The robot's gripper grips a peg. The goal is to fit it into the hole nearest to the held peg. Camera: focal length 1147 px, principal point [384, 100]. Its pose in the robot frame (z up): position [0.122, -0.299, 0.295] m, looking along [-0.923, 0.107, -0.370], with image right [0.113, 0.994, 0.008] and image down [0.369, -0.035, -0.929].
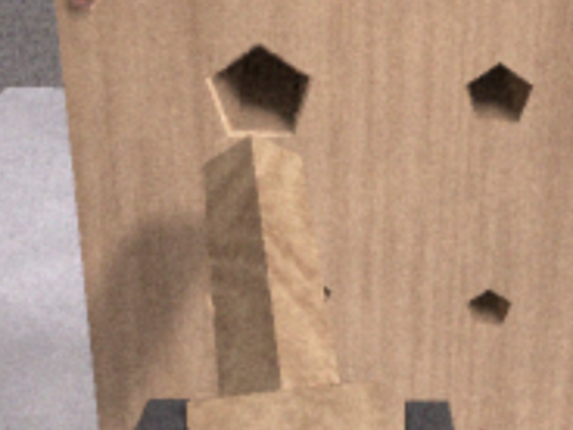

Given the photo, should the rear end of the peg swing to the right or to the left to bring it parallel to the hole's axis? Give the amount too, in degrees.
left, 13 degrees

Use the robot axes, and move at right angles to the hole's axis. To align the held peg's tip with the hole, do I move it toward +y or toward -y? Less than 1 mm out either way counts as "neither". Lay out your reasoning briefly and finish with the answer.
Move to the right ≈ -2.2 mm, along [0.11, 0.96, -0.26]
Move further from the camera ≈ -6.7 mm, along [-0.03, -0.26, -0.97]
y: -2.2 × 0.96 + -6.7 × -0.26 = -0.4 mm
Final answer: neither

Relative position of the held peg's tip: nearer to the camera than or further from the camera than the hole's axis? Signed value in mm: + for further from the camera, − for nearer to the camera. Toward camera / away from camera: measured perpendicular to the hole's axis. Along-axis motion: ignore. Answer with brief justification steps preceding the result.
Leading end at [252, 172], hole at [259, 94]
Gap along the axis ≈ 19.7 mm
Pushed straight in, it lands at [263, 128]
Its miss has a component of 32.3 px further from the camera
Scale that way ≈ 4.82 px/mm
Offset = 32.3 / 4.82 = 6.7 mm
Final answer: +6.7

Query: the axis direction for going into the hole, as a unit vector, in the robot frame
[-0.99, 0.11, 0.00]

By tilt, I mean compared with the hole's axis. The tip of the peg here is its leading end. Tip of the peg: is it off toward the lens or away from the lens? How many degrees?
Toward the lens, 13°

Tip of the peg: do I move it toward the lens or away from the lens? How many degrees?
Away from the lens, 13°

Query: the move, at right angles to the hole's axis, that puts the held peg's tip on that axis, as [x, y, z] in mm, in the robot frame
[0.0, -0.4, 7.1]

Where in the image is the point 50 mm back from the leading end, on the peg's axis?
[280, 403]

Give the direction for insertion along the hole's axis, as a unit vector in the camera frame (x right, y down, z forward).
[0.00, -0.37, 0.93]

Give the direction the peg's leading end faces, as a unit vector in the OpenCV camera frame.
[-0.17, -0.61, 0.78]

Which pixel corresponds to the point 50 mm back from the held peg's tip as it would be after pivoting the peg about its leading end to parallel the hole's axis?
[214, 330]
